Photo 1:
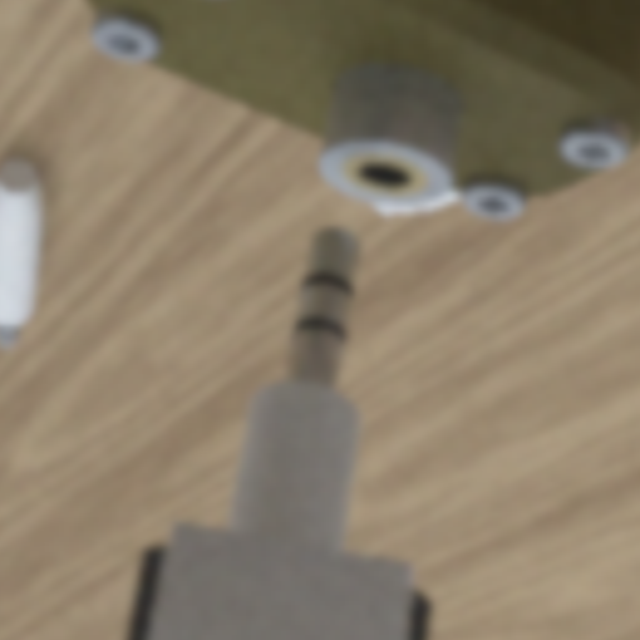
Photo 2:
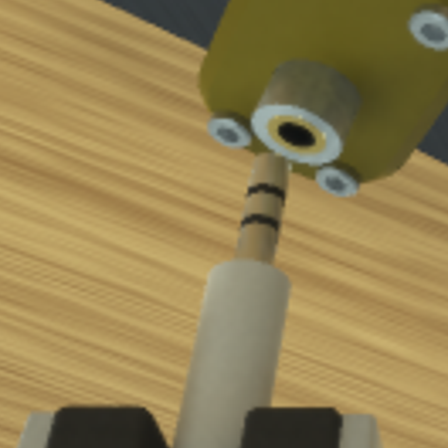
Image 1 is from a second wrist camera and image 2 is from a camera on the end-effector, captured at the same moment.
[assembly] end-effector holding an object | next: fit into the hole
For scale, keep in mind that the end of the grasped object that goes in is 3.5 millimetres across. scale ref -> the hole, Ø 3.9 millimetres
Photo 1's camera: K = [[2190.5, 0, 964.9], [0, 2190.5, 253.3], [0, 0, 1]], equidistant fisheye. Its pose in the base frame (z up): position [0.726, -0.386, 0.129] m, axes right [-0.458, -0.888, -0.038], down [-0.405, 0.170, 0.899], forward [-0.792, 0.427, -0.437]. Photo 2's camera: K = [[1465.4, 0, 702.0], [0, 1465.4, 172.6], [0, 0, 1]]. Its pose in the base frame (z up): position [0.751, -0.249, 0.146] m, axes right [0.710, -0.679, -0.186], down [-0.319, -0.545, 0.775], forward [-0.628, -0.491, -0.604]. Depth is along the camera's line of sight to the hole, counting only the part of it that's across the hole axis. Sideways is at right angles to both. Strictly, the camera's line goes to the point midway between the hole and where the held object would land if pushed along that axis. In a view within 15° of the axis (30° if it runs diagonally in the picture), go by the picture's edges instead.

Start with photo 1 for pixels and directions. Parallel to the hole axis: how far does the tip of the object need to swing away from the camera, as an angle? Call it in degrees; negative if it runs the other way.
-12.3

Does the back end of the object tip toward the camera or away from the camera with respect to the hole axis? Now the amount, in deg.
Toward, 12.3°

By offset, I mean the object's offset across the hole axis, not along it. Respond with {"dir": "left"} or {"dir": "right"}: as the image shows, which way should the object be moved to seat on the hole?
{"dir": "right"}

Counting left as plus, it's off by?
2.5 mm

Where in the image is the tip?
(337, 237)

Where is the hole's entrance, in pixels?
(384, 174)

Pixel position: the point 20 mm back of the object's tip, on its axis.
(292, 496)

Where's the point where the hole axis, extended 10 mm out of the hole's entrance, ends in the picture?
(361, 310)

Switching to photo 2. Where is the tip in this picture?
(273, 159)

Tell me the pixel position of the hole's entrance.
(296, 134)

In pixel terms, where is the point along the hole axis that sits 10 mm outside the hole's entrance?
(259, 214)

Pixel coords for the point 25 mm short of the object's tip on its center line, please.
(229, 390)

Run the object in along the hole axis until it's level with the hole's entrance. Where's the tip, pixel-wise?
(292, 119)

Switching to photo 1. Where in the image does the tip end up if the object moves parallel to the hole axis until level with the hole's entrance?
(349, 168)
